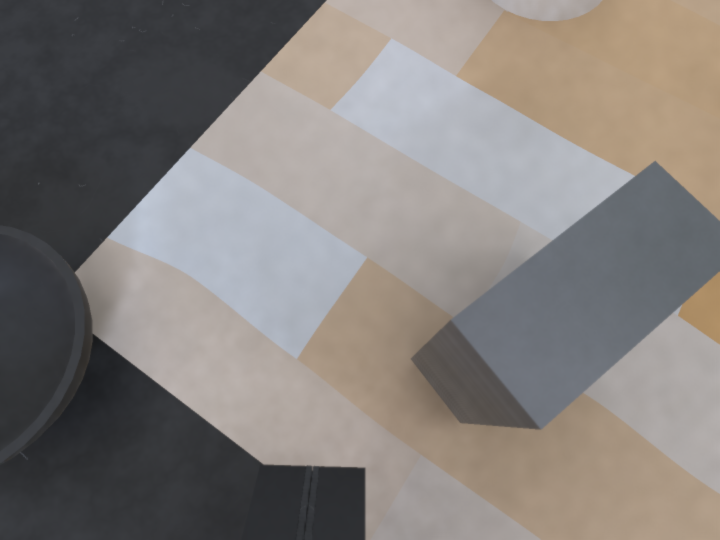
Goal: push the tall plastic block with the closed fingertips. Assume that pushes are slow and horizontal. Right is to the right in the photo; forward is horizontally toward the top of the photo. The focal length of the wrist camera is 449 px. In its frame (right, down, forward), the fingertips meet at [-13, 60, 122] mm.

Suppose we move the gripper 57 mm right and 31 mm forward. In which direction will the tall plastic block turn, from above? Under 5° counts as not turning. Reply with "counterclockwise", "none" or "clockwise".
counterclockwise

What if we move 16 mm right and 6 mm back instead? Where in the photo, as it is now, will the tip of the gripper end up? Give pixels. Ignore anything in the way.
[370, 516]

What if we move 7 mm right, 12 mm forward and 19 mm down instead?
[341, 438]

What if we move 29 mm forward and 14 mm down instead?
[320, 384]

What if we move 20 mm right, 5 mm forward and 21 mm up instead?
[392, 482]

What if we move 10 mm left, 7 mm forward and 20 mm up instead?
[262, 469]
